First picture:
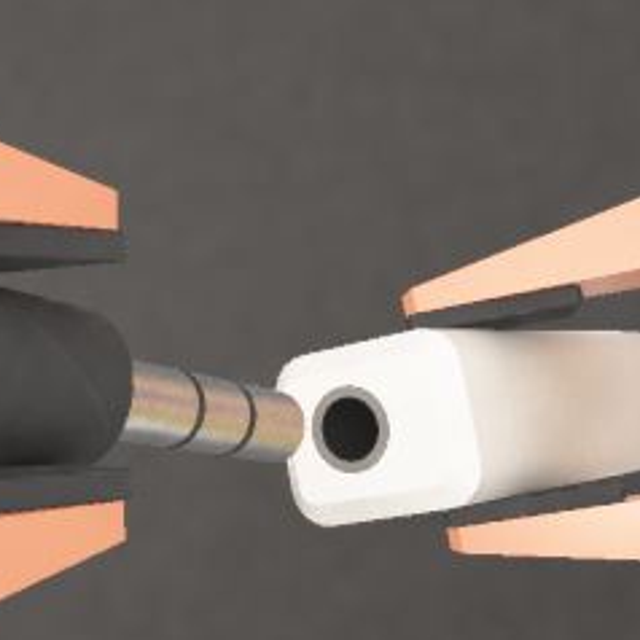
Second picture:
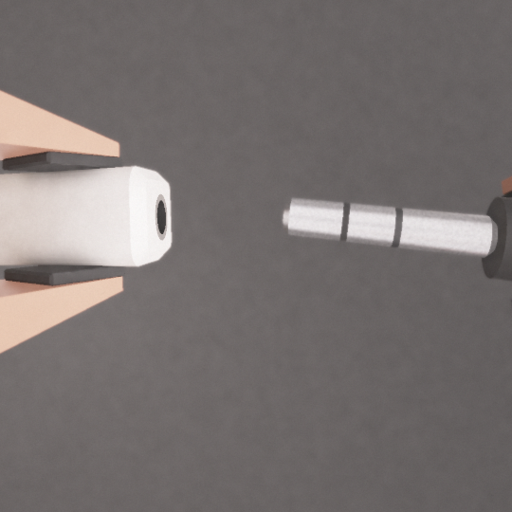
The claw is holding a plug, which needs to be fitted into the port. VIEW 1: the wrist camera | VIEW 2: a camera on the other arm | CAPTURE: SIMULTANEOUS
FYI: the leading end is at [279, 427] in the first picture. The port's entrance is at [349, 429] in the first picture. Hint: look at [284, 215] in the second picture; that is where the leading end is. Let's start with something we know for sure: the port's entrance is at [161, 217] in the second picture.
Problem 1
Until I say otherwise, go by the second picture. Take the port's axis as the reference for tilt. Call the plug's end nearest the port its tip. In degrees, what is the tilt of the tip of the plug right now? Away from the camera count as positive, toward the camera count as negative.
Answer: +2°
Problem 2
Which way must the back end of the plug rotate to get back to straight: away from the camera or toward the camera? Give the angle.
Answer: Away from the camera, 2°
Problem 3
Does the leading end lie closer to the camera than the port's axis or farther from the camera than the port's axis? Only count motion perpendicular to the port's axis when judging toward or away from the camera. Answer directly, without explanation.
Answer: closer
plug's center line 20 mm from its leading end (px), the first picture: [146, 404]
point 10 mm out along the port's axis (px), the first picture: [299, 434]
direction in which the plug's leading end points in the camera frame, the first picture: [0.61, 0.17, 0.77]
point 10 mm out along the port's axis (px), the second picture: [212, 216]
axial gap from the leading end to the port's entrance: 23.4 mm
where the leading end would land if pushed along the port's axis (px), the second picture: [152, 218]
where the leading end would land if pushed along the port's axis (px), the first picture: [402, 417]
